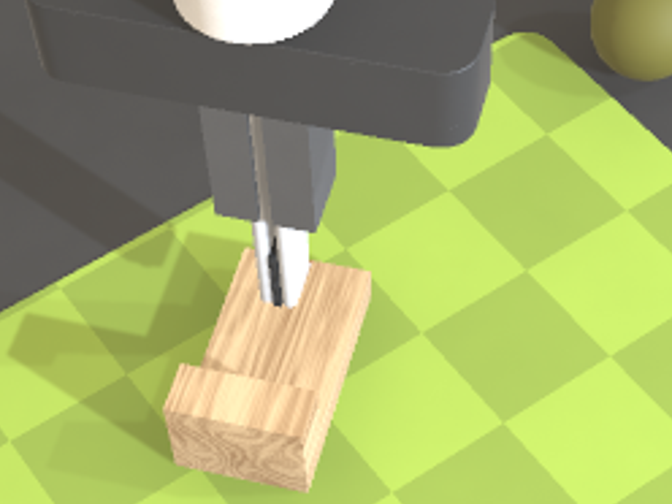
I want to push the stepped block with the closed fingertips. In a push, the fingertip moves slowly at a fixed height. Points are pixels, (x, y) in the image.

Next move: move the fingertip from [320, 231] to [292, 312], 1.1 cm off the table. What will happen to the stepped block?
It slides along with almost no turn.
